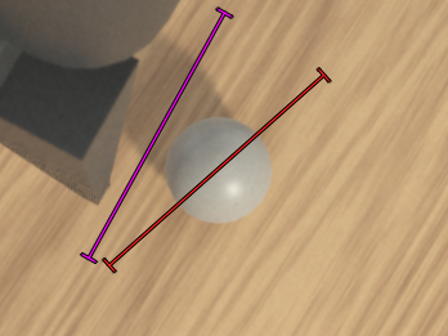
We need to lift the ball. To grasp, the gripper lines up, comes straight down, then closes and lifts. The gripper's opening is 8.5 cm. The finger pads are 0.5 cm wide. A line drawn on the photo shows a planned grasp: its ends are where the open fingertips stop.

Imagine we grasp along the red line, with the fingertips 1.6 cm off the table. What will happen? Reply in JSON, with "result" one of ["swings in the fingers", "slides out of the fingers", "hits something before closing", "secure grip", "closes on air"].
{"result": "secure grip"}
